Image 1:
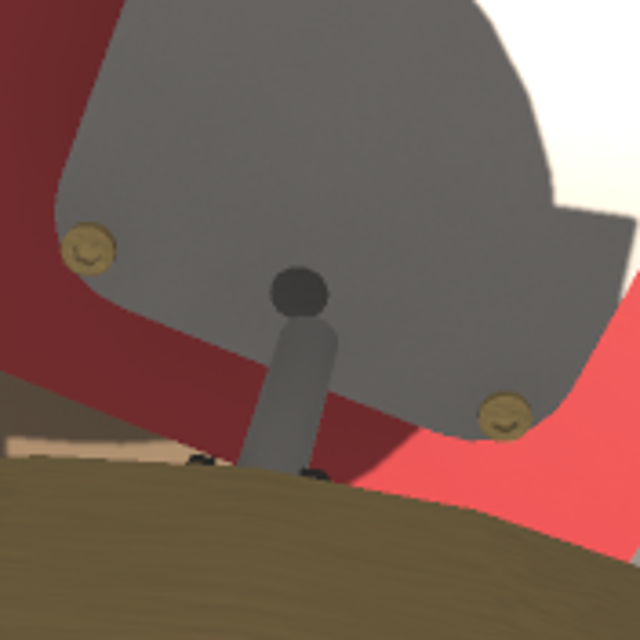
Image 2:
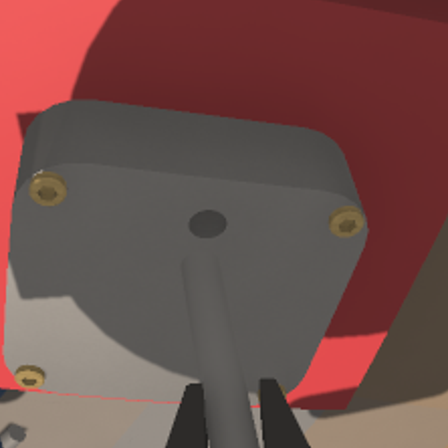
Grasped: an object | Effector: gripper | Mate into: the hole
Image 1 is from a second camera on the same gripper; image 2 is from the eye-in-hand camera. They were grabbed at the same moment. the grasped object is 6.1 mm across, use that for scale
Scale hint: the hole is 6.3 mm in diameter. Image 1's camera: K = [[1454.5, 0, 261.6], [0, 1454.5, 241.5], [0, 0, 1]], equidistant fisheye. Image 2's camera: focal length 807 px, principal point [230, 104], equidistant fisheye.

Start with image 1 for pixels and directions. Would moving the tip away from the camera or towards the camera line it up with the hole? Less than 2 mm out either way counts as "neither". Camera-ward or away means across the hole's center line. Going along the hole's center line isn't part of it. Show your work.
Image 1: tip at [308, 342], hole at [299, 293]
Image 2: tip at [200, 265], hole at [207, 224]
Let g be the gap along the axis, d the offset away from image 1's camera, and s the offset to the right in image 1
s ≈ 1.9 mm
In image 1 it looks 4.6 mm out along the axis: 0.44 g + 0.9 d - 0.01 s = 4.6
In image 2 it looks 6.2 mm out along the axis: 0.67 g - 0.74 d - 0.06 s = 6.2
Solving: g = 9.8 mm, d = 0.3 mm
Final answer: neither
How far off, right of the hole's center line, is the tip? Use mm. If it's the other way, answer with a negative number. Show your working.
Tip at [308, 342], hole at [299, 293]
Gap along the axis ≈ 9.8 mm
Pushed straight in, it lands at [316, 300]
Its miss has a component of 18.0 px right
Scale that way ≈ 9.32 px/mm
Offset = 18.0 / 9.32 = 1.9 mm
Final answer: 1.9
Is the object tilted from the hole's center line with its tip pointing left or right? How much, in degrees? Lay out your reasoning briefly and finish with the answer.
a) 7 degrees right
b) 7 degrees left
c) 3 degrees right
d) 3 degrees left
Tip at [308, 342]
20 mm back along its center line: [277, 449]
If it were straight, that would be at [290, 444]
The difference has a component of 11.2 px left
At about 11.19 px/mm, that's 11.2 / 11.19 = 1.0 mm
Its rear end leans asin(1.0 / 20) = 3° that way, so its tip points right
Final answer: c
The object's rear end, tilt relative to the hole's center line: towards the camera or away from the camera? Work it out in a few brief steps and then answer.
If it were straight, the object would be seen about 28° from end-on
It's seen about 30° from end-on
Its rear end leans 30 - 28 = 2° away from the camera, so its tip points towards the camera
Final answer: away
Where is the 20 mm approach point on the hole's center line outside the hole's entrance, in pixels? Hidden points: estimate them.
[280, 383]
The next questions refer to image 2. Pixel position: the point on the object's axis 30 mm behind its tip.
[229, 421]
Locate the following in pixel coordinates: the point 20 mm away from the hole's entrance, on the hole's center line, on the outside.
[218, 315]
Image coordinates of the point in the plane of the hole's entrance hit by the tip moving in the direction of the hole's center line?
[195, 223]
